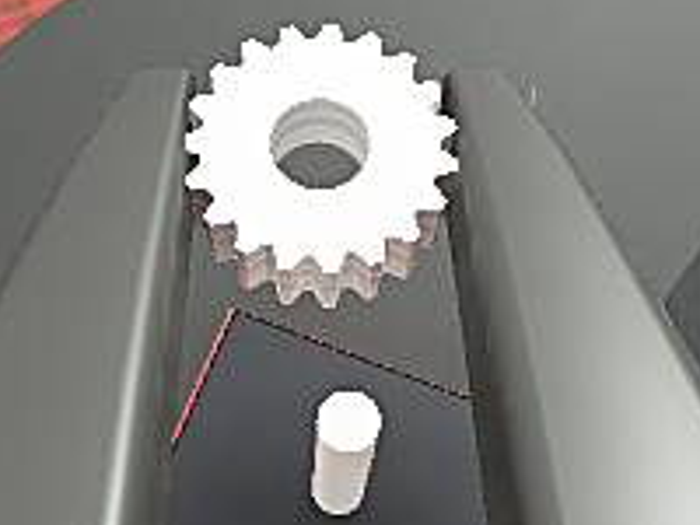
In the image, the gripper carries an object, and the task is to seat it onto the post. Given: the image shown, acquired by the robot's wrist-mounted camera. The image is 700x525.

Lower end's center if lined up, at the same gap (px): x=362, y=329

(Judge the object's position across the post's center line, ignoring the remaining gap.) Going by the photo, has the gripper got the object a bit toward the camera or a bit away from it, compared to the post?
A bit away from the camera, 16.9 mm.

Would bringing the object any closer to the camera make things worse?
No
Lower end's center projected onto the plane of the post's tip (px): x=314, y=303
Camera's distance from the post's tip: 18.8 cm
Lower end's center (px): x=318, y=185

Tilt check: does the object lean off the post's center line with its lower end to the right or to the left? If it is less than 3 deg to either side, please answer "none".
none

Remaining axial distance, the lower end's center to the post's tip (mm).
Can't tell exactly from nearly end-on: roughly 25 to 44 mm. A side view would help.
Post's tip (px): x=348, y=421
